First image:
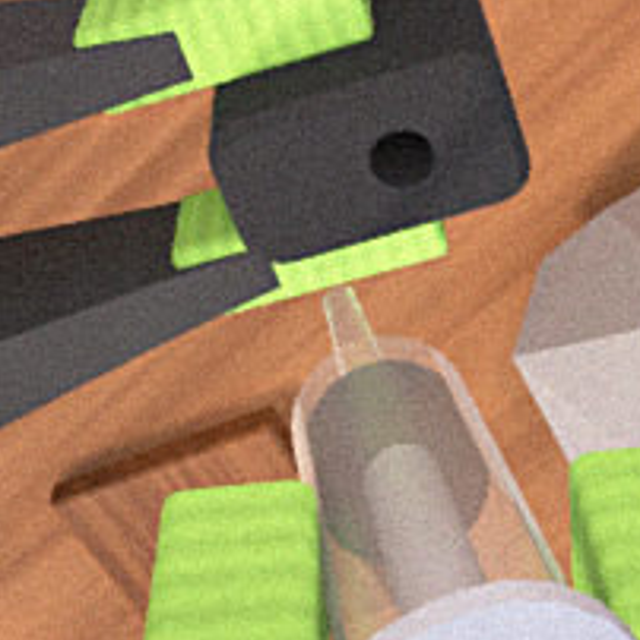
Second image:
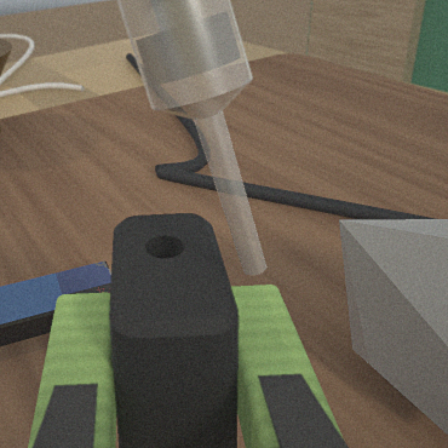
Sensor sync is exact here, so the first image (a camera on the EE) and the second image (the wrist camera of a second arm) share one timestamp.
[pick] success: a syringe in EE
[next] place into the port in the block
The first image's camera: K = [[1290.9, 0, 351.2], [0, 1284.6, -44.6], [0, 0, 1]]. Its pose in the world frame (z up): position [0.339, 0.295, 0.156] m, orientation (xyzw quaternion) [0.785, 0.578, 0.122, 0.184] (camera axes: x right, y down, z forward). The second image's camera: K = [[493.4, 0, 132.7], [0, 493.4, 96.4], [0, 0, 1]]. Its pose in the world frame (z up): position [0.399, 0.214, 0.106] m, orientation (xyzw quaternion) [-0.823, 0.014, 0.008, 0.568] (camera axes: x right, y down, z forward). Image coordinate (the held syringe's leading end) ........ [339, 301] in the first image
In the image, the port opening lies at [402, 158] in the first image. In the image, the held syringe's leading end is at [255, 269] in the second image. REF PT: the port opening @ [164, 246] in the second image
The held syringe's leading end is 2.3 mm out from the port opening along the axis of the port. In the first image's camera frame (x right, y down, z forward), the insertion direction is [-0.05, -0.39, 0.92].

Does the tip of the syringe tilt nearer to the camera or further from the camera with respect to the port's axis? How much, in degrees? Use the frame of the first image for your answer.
17° further
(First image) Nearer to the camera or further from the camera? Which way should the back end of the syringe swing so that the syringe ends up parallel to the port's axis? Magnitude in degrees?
17° further
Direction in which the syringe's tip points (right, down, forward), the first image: [-0.14, -0.10, 0.99]
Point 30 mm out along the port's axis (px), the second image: [158, 56]
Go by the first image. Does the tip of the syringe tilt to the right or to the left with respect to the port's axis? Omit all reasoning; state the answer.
Left
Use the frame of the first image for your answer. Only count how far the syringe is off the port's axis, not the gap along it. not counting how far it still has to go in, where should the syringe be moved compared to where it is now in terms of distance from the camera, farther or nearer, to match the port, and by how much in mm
nearer, 13.4 mm
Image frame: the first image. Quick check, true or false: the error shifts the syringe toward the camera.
False
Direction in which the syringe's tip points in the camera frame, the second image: [0.30, 0.95, 0.10]
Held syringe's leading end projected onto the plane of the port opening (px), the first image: [338, 285]
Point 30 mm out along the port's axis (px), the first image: [438, 387]
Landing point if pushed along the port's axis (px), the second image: [254, 283]
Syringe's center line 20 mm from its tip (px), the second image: [212, 129]
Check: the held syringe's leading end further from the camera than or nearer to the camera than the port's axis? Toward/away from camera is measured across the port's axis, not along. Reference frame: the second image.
Nearer
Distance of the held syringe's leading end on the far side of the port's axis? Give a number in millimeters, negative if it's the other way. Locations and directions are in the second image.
-8.0
